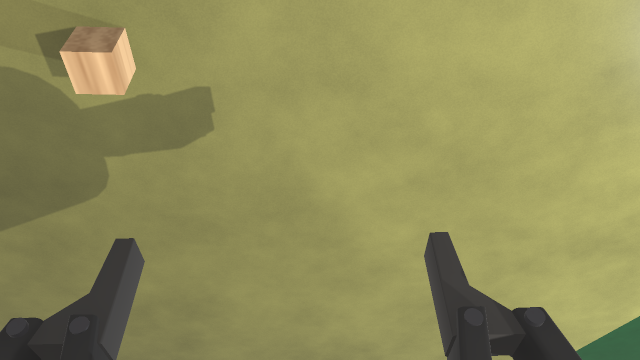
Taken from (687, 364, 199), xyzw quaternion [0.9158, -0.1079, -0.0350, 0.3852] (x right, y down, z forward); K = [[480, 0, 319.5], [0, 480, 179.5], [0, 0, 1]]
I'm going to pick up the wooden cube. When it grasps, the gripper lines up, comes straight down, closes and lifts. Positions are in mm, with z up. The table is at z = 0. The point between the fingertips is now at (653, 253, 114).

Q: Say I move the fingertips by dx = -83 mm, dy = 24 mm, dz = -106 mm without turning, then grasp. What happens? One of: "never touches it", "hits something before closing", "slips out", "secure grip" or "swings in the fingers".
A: secure grip

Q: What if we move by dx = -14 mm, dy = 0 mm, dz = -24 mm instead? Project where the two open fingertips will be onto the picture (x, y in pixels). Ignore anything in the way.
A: (118, 198) and (371, 193)

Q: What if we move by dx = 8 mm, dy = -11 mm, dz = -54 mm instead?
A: (206, 148) and (425, 144)

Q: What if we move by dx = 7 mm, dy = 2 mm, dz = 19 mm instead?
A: (142, 300) and (465, 293)

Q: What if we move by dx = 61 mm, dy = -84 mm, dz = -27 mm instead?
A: (376, 289) and (569, 285)

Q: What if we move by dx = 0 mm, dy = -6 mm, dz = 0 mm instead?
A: (149, 262) and (428, 256)

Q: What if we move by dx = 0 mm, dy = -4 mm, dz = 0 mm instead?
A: (146, 257) and (427, 252)

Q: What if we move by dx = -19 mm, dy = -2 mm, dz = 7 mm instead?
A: (78, 283) and (367, 277)
